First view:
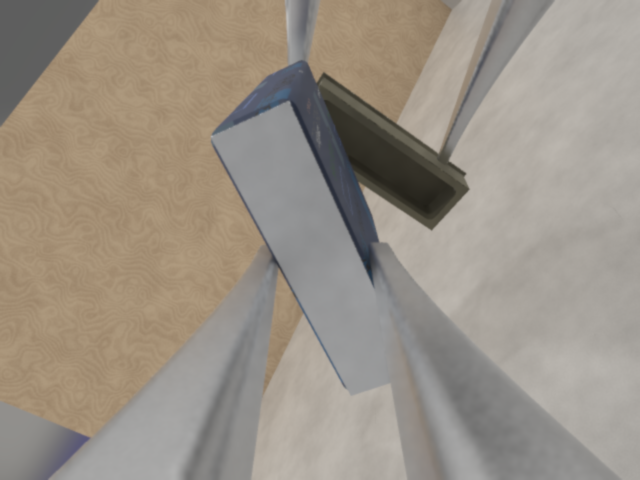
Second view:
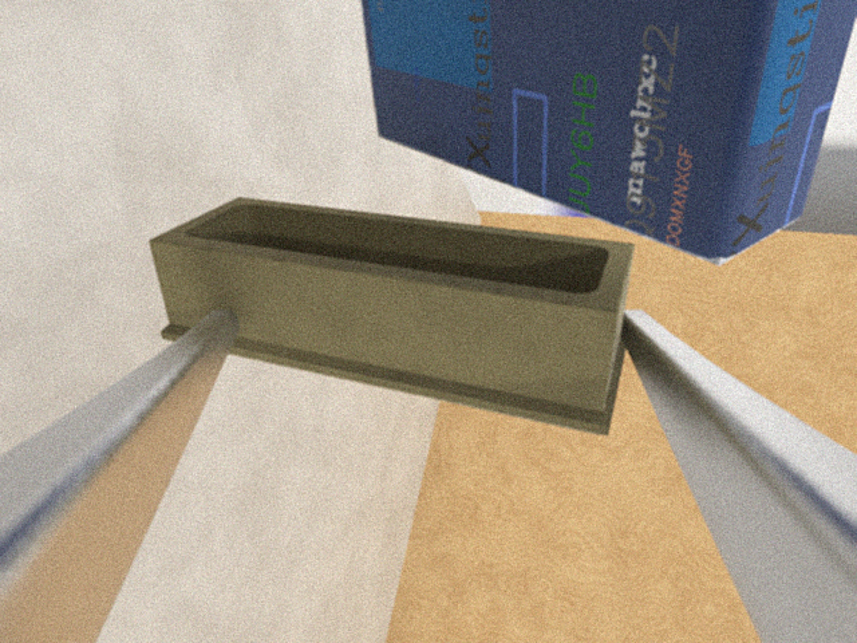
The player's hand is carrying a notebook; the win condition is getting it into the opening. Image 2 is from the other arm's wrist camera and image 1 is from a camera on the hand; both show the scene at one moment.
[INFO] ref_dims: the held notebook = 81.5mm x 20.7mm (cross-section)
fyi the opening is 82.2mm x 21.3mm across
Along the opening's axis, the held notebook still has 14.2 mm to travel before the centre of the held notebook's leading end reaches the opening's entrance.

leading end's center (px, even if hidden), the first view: (321, 153)
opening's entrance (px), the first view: (380, 163)
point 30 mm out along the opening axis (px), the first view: (381, 186)
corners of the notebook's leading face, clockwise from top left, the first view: (264, 78), (304, 59), (371, 219), (337, 233)
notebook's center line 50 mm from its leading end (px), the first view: (322, 188)
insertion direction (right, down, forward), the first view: [0.09, -0.49, 0.87]
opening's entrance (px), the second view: (386, 240)
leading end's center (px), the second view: (544, 169)
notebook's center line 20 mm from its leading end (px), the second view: (546, 48)
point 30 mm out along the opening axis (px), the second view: (377, 74)
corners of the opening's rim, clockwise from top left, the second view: (177, 234), (242, 202), (611, 247), (595, 296)
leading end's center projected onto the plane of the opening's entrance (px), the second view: (538, 244)
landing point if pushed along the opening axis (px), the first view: (324, 144)

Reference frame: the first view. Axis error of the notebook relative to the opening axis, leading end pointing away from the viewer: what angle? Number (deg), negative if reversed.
4

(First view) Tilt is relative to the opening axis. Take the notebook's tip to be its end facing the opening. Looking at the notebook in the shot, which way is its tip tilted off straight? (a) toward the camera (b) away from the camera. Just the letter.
b

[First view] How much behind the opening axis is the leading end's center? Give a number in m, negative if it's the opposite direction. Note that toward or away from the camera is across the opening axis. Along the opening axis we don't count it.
-0.0076

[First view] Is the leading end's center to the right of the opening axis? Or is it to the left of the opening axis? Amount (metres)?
left, 0.0281 m

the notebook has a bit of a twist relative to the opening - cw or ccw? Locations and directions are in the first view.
cw

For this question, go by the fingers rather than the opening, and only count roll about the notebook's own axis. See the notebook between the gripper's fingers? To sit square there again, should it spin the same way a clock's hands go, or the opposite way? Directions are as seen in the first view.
It should spin the same way as a clock's hands, by 23°.

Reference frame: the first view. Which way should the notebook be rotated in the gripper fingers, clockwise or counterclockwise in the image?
Clockwise

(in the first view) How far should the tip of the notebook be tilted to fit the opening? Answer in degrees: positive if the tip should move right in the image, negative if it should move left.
+5°

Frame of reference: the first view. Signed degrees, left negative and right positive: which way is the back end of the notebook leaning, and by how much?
+5°

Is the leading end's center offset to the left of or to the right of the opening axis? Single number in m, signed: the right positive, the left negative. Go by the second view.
0.0290

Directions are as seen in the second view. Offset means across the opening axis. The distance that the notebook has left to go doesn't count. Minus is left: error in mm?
29.0 mm

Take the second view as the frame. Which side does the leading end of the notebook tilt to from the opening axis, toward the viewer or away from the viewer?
away
